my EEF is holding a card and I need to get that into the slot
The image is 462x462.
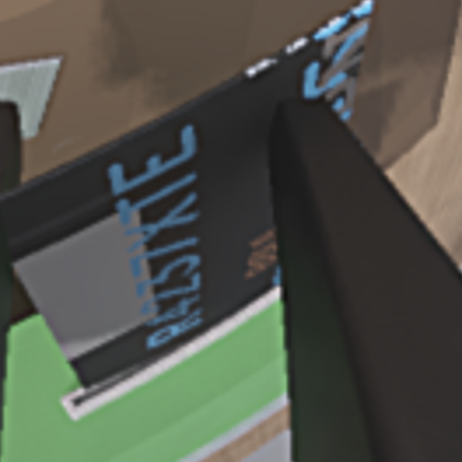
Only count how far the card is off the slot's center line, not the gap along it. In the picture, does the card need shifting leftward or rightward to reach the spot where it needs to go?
It needs shifting leftward.

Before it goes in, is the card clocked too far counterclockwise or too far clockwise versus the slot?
clockwise

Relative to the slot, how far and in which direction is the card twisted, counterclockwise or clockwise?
It's twisted 4° clockwise.

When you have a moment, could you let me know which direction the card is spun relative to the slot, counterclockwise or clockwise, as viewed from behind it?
Clockwise

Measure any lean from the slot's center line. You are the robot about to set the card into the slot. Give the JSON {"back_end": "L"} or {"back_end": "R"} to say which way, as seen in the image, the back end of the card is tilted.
{"back_end": "L"}

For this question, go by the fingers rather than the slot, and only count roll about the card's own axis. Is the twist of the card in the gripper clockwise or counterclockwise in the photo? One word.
counterclockwise

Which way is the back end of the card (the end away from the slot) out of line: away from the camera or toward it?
Toward it

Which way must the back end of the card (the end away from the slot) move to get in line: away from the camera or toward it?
Away from the camera

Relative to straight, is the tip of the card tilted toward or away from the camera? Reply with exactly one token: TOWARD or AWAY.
AWAY
